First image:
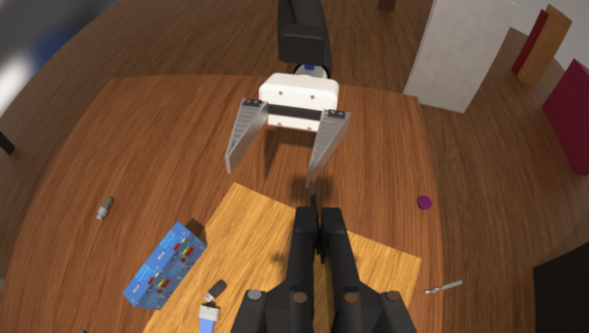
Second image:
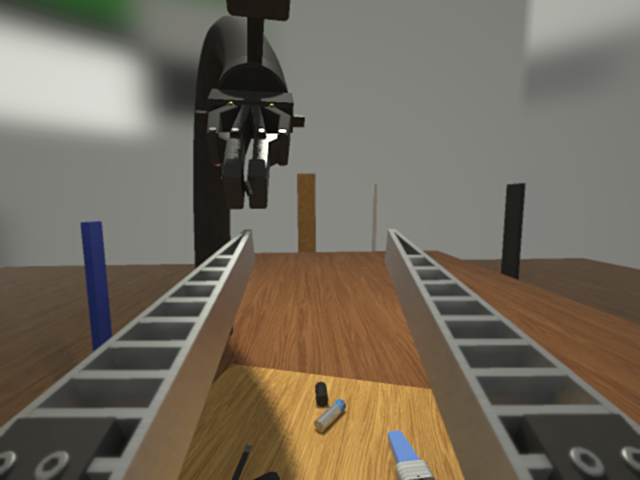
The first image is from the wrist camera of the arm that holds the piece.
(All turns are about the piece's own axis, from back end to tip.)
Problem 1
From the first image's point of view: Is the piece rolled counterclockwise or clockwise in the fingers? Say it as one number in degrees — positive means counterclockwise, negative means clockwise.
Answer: -18
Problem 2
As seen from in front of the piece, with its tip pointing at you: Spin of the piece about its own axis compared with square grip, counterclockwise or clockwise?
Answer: counterclockwise
